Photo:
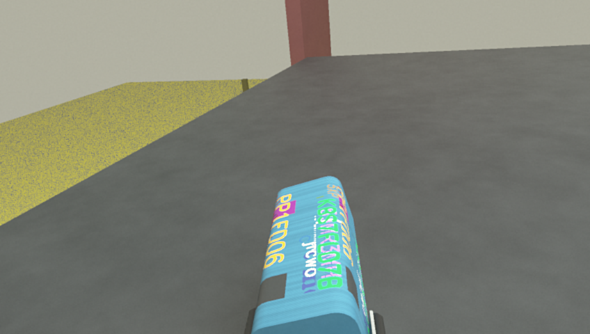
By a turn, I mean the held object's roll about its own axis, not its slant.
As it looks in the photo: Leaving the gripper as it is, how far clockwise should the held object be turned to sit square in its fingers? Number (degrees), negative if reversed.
18
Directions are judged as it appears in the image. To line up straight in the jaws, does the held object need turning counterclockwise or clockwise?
Clockwise
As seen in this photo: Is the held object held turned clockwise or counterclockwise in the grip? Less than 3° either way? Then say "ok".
Counterclockwise
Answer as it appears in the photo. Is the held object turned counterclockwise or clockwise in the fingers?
Counterclockwise
